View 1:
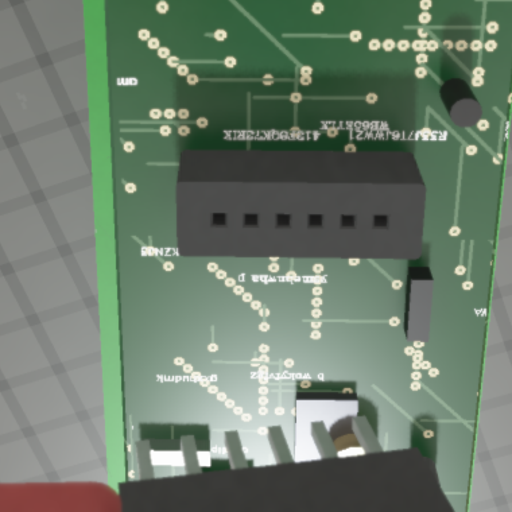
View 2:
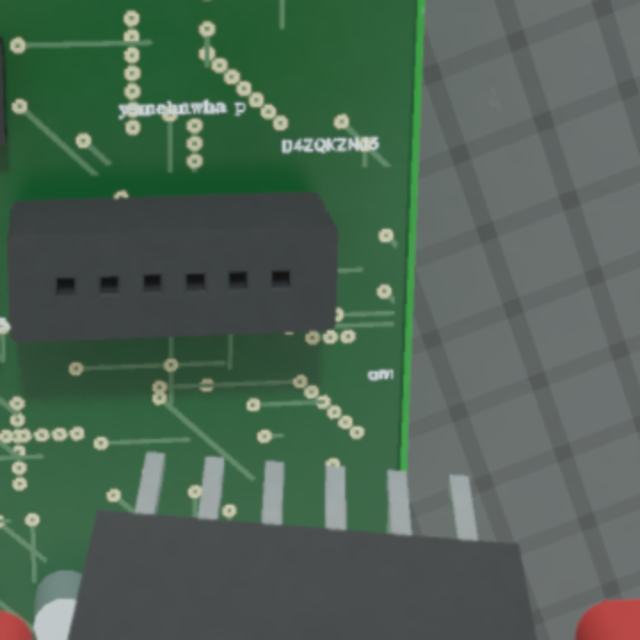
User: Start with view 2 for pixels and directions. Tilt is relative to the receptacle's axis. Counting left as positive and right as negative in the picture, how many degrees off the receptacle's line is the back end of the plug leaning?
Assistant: 12°
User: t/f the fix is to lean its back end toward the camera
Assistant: true
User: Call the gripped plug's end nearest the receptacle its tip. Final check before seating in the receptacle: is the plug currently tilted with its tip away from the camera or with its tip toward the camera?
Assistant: It is tilted with its tip 5° toward the camera.
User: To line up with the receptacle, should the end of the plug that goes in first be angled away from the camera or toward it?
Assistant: away
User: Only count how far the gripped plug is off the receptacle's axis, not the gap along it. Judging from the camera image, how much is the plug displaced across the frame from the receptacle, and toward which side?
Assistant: 5.6 mm toward the right
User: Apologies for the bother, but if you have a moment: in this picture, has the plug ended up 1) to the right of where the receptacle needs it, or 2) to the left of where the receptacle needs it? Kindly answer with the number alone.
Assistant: 1
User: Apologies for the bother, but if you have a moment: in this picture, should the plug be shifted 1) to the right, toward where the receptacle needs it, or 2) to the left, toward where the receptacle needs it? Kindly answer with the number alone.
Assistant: 2
